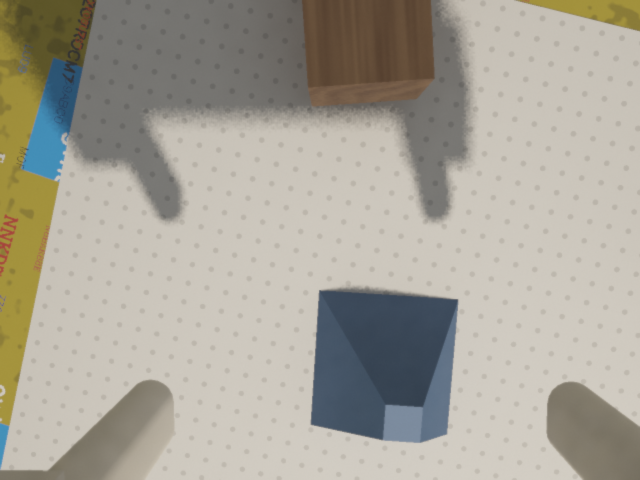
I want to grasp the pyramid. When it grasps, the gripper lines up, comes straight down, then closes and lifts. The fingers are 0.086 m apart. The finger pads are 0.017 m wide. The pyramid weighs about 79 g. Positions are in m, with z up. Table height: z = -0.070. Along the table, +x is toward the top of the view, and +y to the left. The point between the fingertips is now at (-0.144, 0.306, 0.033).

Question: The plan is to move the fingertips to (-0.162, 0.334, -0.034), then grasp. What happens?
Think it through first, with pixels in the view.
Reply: Open fingertips: (153, 387) and (392, 388)
Their height above the table: 0.036 m
Way in: a finger hits the pyramid at (415, 442).
Answer: A finger hits the pyramid on the way in.

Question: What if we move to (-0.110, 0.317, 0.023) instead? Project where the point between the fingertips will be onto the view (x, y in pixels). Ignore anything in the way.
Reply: (316, 264)

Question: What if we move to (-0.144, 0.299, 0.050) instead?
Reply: (401, 450)

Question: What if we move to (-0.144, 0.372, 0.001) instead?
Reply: (129, 369)

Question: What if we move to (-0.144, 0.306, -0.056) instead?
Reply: (347, 324)

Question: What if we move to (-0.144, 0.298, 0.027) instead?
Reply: (391, 405)

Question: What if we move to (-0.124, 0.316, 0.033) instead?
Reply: (319, 327)
